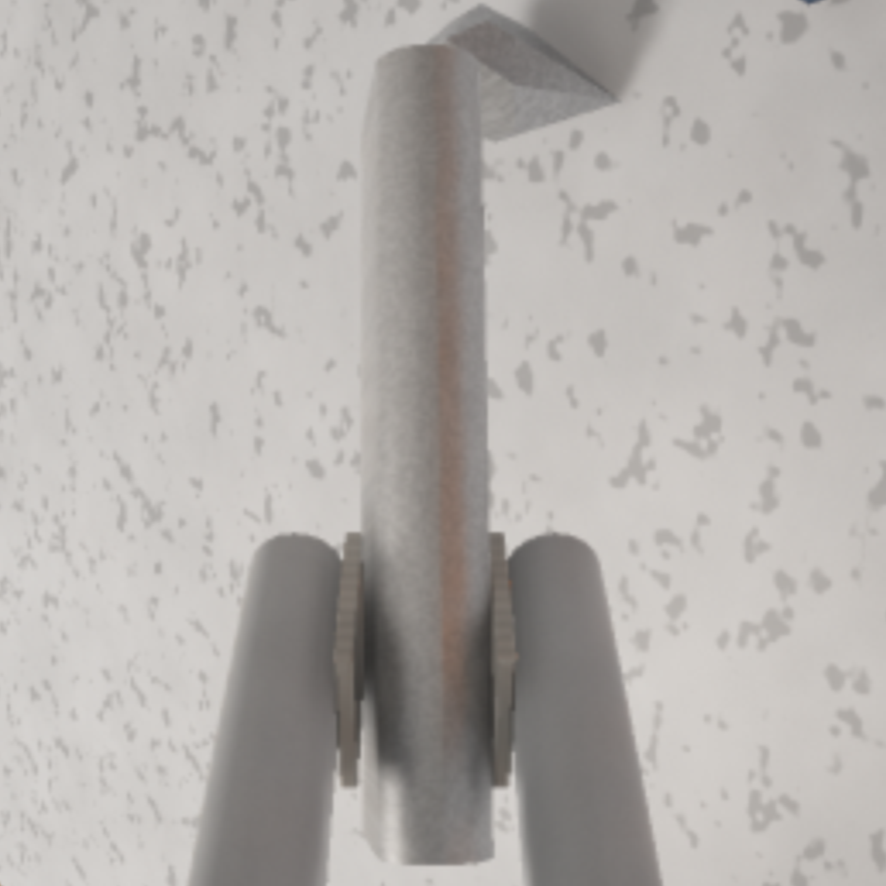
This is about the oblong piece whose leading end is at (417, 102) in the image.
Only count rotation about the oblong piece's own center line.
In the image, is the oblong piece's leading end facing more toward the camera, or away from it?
Away
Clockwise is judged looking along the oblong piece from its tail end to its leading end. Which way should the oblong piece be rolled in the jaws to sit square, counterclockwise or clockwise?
Counterclockwise
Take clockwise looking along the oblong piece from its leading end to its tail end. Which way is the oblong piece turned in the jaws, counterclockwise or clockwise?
Counterclockwise
